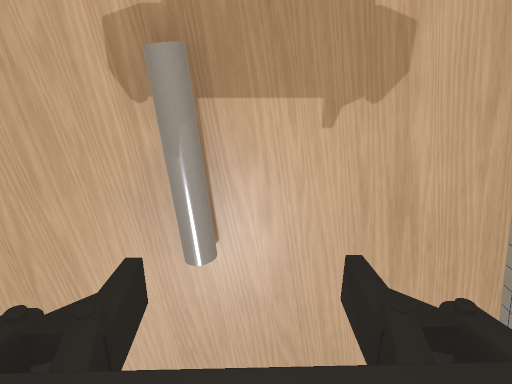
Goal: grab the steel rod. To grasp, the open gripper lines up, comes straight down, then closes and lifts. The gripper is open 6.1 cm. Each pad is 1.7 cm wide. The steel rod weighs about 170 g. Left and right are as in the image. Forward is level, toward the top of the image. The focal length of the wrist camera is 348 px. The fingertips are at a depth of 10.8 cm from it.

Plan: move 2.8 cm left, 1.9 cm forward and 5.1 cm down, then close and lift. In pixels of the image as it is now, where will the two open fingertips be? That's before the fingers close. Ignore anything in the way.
[105, 171] and [249, 171]

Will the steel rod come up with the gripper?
No

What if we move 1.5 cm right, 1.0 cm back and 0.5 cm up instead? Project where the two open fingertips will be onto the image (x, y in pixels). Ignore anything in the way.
[196, 317] and [394, 314]
